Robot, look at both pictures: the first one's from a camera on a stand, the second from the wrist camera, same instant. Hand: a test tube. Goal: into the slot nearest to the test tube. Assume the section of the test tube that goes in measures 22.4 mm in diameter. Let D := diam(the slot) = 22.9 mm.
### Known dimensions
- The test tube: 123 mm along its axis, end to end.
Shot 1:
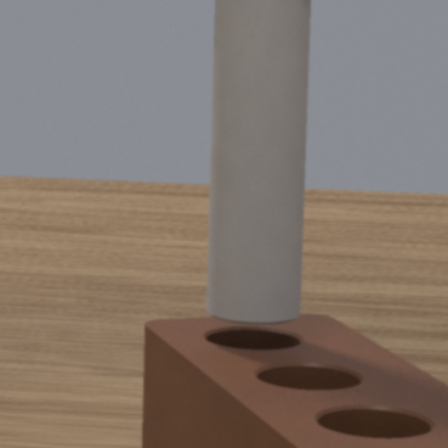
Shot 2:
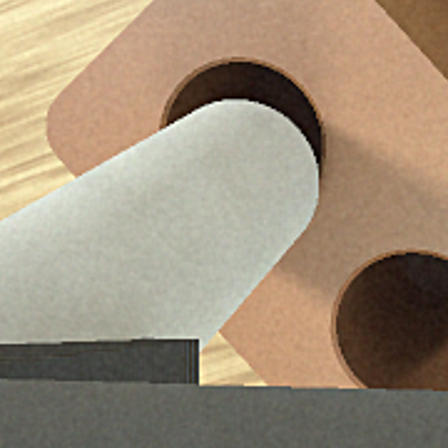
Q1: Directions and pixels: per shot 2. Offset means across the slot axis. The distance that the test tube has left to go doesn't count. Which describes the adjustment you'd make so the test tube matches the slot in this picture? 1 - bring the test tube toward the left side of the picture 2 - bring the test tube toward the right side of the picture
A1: 1
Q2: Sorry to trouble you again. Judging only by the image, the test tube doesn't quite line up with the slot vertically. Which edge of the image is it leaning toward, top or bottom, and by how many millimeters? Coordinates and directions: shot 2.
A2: Bottom, 3.9 mm
